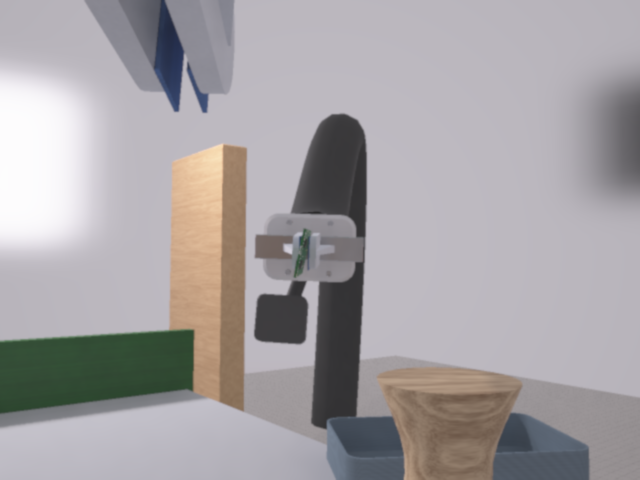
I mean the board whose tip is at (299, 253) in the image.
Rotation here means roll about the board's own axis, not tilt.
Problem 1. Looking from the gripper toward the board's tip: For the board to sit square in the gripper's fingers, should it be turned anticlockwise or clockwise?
Clockwise
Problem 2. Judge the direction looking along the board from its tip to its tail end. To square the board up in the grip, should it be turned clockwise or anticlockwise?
Anticlockwise
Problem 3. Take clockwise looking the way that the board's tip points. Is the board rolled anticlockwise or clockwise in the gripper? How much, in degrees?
Anticlockwise, 10 degrees
